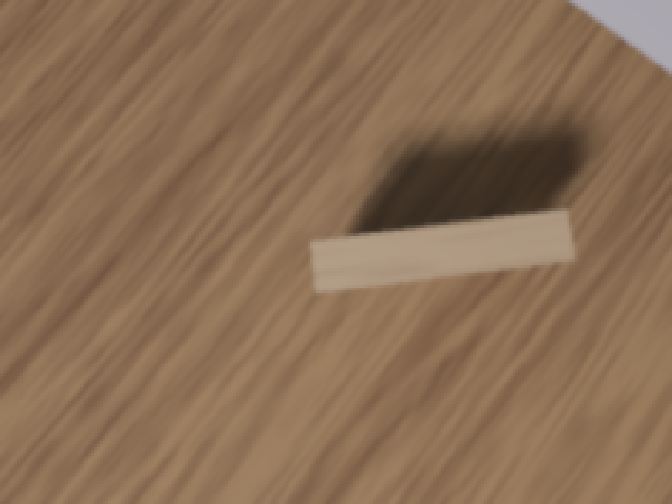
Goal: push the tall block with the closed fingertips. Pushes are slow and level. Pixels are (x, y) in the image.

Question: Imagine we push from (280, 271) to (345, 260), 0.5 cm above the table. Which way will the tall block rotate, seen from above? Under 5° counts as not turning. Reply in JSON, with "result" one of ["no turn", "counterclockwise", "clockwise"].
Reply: {"result": "no turn"}
